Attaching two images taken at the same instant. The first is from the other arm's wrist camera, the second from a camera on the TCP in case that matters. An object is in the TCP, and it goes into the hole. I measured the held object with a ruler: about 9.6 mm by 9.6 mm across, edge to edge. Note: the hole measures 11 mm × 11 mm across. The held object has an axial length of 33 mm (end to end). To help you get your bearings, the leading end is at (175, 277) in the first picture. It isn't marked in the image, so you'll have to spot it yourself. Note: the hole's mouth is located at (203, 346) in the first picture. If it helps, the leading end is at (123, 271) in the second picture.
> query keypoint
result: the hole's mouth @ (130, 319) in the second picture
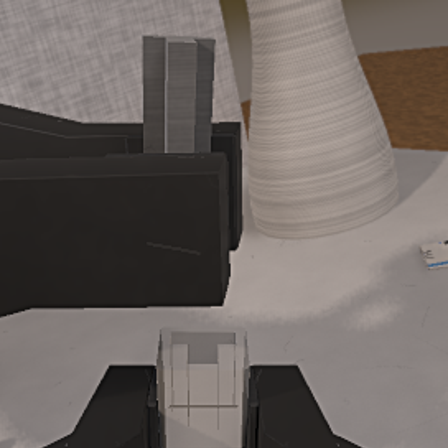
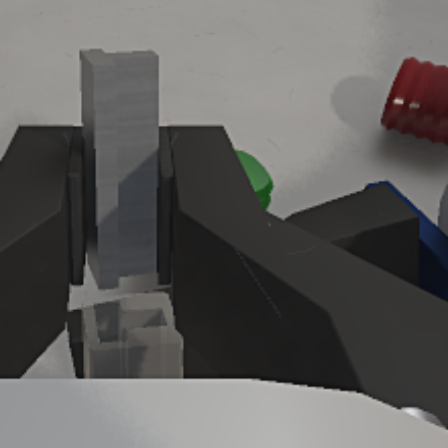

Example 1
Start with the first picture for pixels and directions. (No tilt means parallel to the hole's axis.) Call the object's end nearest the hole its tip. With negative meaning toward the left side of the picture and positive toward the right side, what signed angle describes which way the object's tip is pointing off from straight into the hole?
-3°
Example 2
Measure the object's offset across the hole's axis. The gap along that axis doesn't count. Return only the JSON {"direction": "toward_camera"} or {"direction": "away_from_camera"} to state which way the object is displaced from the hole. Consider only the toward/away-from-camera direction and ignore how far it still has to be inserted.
{"direction": "away_from_camera"}
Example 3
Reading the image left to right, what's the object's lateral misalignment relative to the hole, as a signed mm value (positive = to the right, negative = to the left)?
-4.2 mm
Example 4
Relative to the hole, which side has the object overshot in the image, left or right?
Left
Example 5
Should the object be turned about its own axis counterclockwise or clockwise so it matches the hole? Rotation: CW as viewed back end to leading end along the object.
clockwise
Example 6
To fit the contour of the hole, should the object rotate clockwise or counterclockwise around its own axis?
clockwise
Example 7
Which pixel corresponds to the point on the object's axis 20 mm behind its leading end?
(178, 143)
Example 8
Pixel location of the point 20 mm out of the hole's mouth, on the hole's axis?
(202, 228)
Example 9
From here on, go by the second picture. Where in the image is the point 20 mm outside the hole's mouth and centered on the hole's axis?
(129, 207)
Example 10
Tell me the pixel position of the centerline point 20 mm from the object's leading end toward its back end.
(122, 145)
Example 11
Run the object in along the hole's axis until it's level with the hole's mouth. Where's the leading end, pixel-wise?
(124, 335)
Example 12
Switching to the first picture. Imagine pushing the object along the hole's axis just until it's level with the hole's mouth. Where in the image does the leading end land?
(177, 342)
